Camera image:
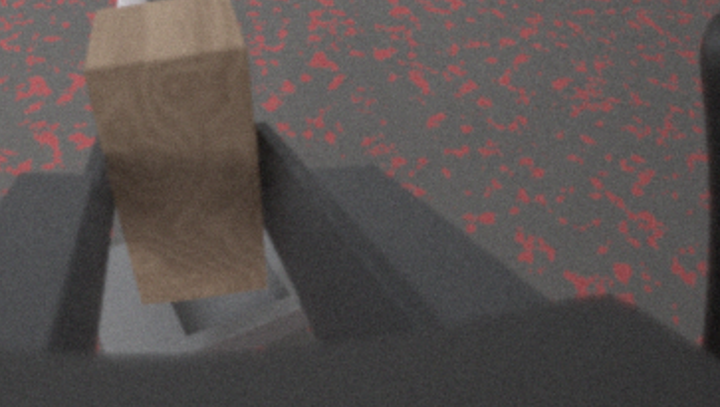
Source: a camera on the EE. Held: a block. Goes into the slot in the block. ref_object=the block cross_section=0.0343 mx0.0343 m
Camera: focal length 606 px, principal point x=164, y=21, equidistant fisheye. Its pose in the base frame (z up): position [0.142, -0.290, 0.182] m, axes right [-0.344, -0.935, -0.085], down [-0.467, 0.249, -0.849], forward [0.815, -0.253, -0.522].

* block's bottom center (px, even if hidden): x=200, y=255
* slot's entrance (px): x=216, y=275
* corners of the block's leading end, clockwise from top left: x=144, y=226, x=249, y=211, x=265, y=288, x=144, y=304
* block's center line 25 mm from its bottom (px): x=189, y=191
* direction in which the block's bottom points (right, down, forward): [0.15, 0.91, 0.38]
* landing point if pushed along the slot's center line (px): x=203, y=291
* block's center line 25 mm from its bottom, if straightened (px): x=196, y=200

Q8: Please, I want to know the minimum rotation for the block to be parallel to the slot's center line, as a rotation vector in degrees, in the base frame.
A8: [0, -10, 0]

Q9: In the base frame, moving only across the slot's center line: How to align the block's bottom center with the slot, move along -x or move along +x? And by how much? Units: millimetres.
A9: 4 mm +x

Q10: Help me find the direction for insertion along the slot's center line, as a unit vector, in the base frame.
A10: [0.00, 0.00, -1.00]

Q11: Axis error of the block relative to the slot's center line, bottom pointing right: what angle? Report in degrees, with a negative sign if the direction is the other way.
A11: +4

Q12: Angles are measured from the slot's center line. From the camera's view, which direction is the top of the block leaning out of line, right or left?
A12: Left

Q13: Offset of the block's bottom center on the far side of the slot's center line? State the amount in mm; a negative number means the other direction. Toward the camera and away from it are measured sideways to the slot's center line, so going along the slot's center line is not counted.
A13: -6

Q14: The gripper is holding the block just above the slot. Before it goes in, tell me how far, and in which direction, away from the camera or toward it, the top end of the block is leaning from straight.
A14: 9 degrees, away from the camera

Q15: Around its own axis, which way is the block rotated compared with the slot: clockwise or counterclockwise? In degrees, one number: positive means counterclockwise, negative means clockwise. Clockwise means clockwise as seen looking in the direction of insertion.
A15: -18

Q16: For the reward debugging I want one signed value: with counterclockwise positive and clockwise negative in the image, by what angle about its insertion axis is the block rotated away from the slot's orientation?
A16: -18°
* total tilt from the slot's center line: 10°
